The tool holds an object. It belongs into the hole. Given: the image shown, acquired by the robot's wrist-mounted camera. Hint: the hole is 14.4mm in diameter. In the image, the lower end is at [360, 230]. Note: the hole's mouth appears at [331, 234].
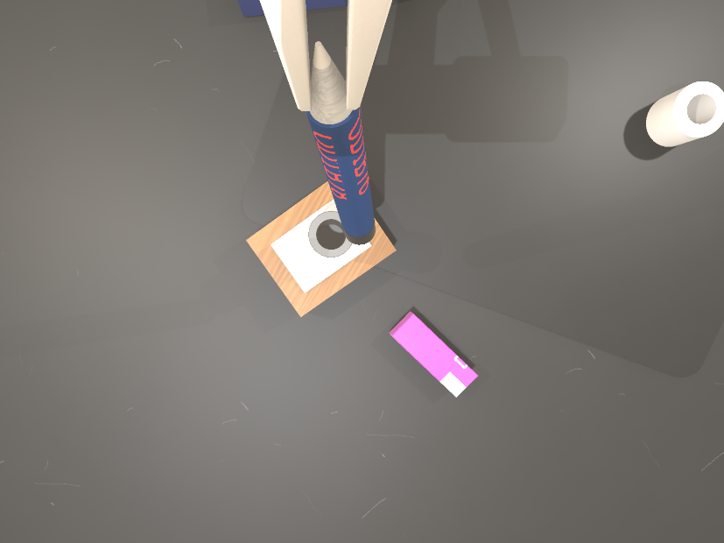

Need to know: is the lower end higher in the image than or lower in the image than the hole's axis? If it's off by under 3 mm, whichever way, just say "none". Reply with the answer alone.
none

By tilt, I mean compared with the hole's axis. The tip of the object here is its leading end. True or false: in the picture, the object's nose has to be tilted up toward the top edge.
True

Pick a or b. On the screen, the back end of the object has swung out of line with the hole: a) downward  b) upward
b

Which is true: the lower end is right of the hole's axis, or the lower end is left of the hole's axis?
right

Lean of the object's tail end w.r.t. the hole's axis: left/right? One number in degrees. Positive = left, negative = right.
7
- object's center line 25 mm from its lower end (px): [355, 209]
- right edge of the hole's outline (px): [346, 234]
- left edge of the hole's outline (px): [316, 234]
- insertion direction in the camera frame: [0.01, -0.14, 0.99]
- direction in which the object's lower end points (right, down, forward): [0.14, 0.15, 0.98]
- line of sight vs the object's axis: 20 degrees

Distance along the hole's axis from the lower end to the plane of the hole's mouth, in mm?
Hard to tell from nearly end-on: roughly 1 to 27 mm. A look from the side would help.
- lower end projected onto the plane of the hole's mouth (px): [357, 232]
